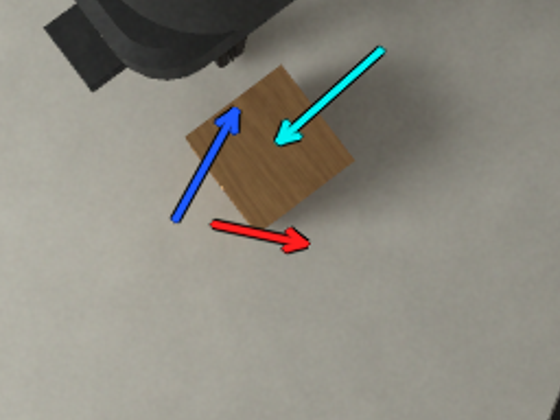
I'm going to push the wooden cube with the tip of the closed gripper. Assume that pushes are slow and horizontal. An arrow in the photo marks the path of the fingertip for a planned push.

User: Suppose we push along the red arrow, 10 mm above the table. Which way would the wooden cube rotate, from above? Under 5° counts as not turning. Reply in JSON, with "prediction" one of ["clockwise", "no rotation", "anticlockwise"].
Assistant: {"prediction": "anticlockwise"}
